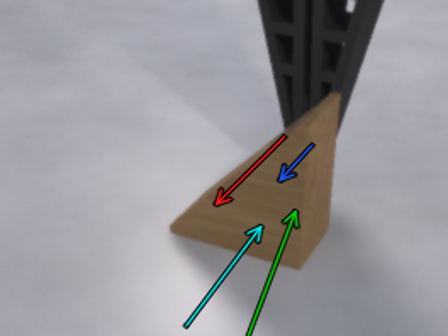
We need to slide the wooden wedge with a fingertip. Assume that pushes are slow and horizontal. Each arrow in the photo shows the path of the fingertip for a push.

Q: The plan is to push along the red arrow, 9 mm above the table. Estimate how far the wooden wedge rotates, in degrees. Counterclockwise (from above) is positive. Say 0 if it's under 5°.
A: 47
